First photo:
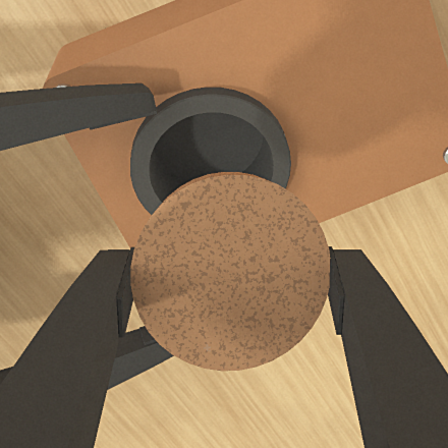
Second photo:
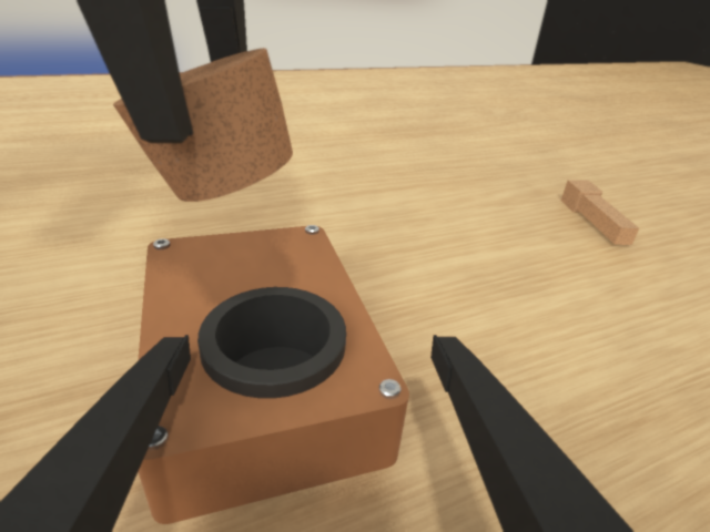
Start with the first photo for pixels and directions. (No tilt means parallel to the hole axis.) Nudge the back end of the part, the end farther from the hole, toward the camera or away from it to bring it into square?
Away from it
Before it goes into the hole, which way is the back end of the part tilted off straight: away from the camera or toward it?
The back end is tilted 20° toward the camera.
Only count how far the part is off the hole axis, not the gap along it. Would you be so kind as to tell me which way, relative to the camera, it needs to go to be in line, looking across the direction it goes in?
Away from the camera
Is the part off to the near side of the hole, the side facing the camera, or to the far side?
near
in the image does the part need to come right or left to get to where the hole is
left
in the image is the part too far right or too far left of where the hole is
too far right
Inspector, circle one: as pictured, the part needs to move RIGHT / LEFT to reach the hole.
Left
